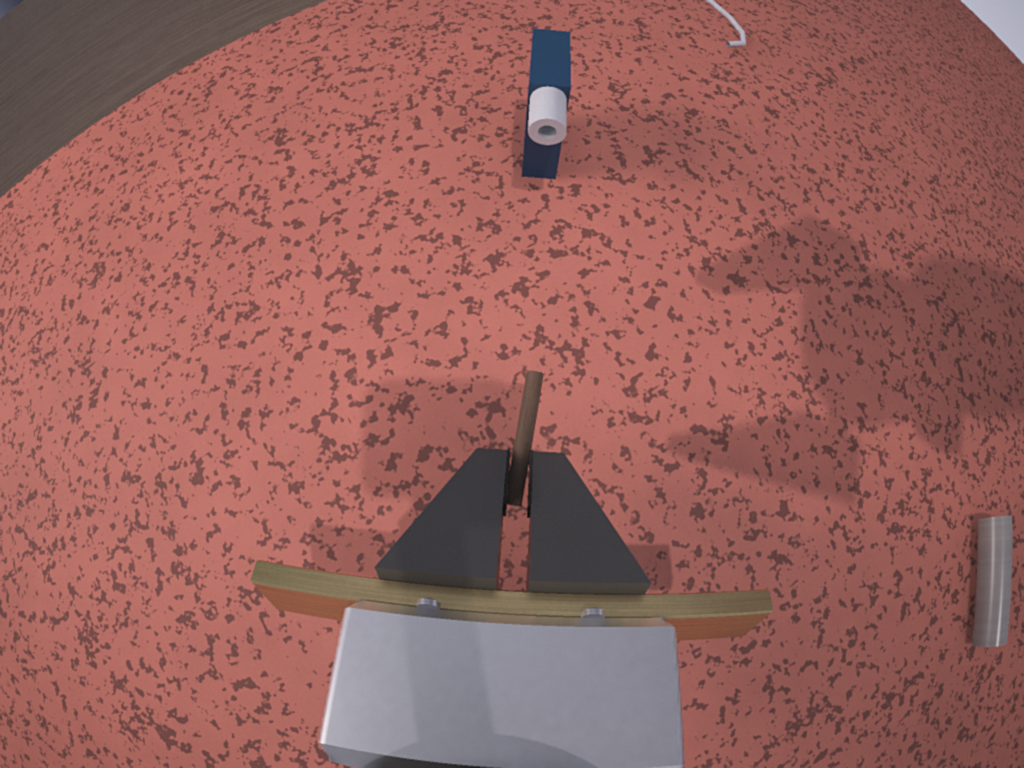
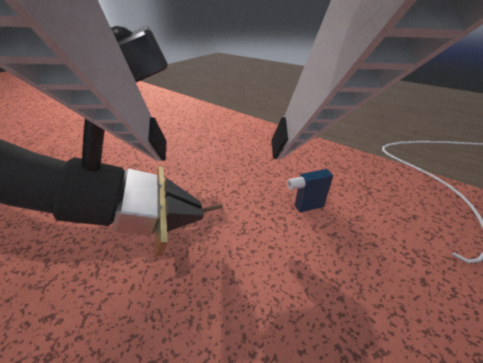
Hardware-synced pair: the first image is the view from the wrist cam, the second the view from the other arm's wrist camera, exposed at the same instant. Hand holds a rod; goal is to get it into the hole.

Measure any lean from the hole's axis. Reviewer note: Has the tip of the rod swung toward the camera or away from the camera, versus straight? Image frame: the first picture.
The tip has swung 7° toward the camera.

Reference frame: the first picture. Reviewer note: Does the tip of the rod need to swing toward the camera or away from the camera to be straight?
The tip needs to swing 7° away from the camera.

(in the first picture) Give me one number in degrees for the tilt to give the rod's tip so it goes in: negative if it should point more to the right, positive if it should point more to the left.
+6°

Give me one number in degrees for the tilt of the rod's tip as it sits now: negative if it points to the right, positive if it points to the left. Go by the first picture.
-6°

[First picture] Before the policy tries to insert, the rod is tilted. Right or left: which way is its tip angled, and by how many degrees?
Right, 6 degrees

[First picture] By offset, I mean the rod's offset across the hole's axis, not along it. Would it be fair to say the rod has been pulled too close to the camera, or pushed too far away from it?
pushed
